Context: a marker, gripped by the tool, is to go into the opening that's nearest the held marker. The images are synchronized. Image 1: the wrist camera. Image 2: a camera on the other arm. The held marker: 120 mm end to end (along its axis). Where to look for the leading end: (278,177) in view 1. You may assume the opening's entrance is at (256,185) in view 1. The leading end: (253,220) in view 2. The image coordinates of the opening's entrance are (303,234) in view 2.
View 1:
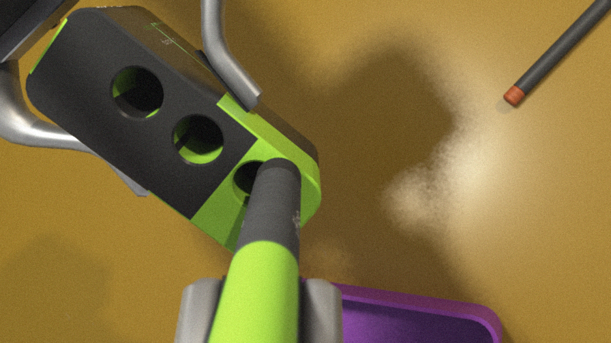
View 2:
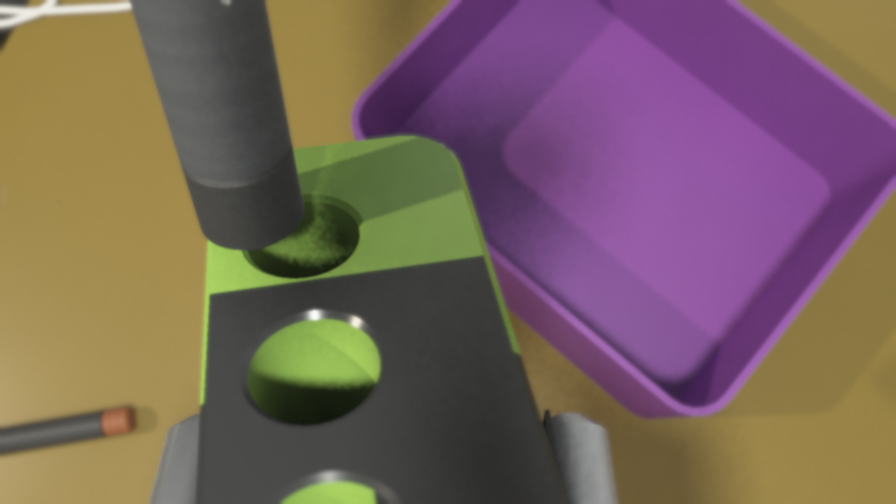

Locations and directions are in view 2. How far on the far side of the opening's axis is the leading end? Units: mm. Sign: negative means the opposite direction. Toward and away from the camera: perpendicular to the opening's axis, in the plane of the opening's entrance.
4.5

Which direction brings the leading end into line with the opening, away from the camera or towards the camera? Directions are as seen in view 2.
towards

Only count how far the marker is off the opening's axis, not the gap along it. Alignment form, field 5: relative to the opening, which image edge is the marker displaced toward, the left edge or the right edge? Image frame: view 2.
Left edge

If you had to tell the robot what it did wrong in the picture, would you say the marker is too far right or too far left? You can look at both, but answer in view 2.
I'd say it's too far left.
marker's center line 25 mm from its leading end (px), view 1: (274,209)
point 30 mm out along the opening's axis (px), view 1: (245,225)
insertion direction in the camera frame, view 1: [0.00, -0.30, 0.95]
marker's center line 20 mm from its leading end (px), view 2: (221,88)
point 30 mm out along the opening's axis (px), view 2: (261,19)
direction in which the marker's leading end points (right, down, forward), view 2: [0.01, 0.72, 0.70]
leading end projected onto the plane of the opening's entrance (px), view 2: (253,221)
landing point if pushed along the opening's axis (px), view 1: (279,177)
